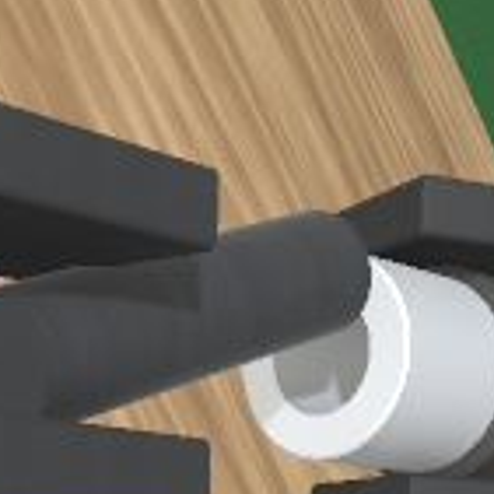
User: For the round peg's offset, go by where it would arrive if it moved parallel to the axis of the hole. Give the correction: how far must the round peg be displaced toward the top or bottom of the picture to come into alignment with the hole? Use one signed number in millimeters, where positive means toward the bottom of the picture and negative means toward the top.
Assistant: +8.4 mm
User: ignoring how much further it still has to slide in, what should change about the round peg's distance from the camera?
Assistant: make it farther
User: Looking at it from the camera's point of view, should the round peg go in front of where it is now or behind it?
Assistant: behind
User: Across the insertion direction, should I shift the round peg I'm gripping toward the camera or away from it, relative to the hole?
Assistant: I should shift it away from the camera.
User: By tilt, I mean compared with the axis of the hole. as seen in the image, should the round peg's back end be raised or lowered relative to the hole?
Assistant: it should be raised.
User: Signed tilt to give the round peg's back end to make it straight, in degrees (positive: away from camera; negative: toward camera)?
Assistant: +8.4°
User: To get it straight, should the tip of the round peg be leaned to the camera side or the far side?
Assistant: Lean it 8.4° to the camera side.
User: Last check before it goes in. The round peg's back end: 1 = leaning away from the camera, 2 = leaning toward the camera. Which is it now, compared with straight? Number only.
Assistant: 2
